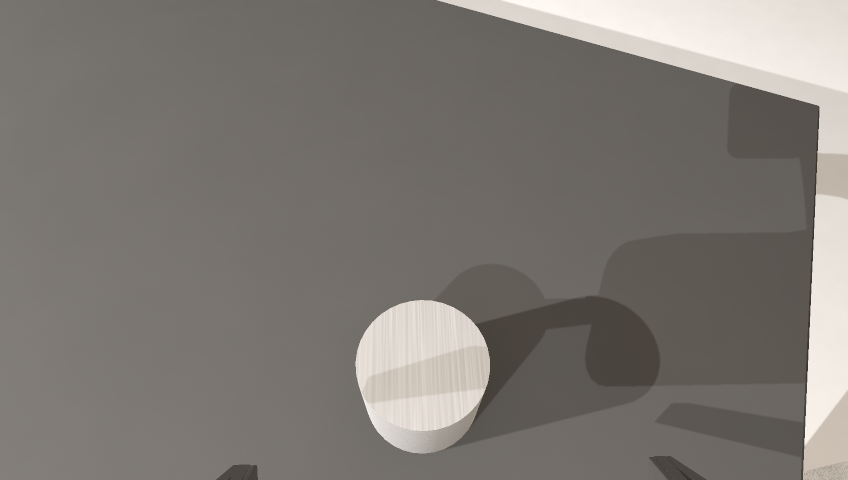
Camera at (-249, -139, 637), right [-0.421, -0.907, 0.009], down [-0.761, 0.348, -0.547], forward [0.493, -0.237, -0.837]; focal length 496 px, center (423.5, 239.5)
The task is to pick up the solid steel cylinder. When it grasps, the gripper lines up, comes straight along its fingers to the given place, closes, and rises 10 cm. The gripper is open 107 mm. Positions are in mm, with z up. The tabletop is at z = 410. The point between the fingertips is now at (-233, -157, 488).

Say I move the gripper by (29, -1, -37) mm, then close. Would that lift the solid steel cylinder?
No

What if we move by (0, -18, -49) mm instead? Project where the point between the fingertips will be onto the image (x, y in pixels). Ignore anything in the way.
(490, 470)

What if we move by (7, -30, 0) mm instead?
(533, 401)
